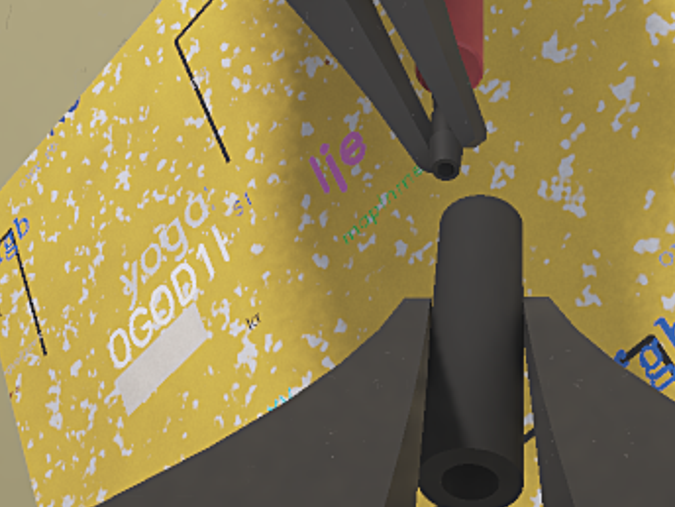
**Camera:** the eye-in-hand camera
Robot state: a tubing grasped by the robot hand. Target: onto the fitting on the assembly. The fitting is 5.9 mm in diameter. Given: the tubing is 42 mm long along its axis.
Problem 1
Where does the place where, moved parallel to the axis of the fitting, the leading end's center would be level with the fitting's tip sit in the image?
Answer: [480, 122]
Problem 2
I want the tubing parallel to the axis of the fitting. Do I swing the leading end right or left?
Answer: Left
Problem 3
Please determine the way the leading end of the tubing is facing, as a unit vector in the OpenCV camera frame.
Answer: [0.06, -0.60, 0.80]
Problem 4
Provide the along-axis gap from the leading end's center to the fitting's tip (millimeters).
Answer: 24.2
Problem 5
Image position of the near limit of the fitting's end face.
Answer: [445, 158]
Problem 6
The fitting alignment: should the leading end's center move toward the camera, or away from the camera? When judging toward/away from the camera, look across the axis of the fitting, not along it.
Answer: Away
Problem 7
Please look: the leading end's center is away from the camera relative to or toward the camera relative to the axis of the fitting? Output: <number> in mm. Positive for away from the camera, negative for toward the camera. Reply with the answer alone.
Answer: -9.6
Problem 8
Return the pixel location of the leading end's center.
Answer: [481, 225]
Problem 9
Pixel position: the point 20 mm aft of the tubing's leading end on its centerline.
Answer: [476, 331]
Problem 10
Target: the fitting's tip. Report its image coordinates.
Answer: [445, 169]
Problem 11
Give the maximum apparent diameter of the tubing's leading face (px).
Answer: 83
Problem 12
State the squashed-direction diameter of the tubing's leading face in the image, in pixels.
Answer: 63
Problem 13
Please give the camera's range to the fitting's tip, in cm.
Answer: 17.6 cm
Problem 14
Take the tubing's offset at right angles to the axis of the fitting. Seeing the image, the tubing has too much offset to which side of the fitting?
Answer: The right
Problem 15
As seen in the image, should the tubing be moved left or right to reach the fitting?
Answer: Left
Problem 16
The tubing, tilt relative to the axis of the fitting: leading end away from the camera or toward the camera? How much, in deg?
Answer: 0.8° away
